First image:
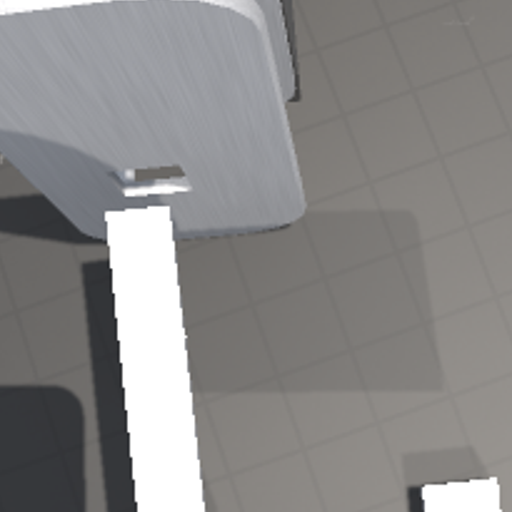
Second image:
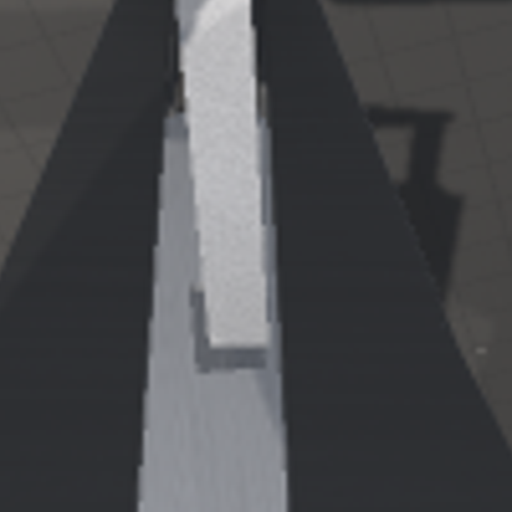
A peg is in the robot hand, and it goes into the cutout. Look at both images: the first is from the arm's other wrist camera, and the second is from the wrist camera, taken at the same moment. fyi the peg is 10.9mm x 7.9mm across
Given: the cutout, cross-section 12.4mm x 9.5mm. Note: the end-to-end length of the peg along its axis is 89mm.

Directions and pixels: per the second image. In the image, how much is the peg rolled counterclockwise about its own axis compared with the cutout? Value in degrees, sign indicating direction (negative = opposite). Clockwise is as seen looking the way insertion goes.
-6
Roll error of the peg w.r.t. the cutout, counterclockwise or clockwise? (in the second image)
clockwise
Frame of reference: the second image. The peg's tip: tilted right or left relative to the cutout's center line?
right
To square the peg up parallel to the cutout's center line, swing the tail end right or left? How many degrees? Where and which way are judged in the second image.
3° right
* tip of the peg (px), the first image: (140, 219)
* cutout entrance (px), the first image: (151, 181)
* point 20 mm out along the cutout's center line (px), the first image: (159, 332)
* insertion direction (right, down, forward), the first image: [-0.06, -0.98, 0.17]
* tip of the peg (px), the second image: (238, 304)
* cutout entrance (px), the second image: (226, 324)
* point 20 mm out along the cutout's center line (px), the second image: (227, 242)
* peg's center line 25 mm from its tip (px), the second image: (231, 198)
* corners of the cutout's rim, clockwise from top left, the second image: (188, 284), (254, 278), (265, 367), (196, 373)
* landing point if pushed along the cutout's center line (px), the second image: (238, 324)
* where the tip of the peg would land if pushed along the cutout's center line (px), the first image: (138, 182)
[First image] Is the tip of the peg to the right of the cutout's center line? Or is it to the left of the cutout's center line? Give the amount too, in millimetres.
2 mm left
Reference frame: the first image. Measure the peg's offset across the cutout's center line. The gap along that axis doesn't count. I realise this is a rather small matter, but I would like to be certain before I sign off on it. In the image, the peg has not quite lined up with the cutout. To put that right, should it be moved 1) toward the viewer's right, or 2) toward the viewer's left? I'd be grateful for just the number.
1
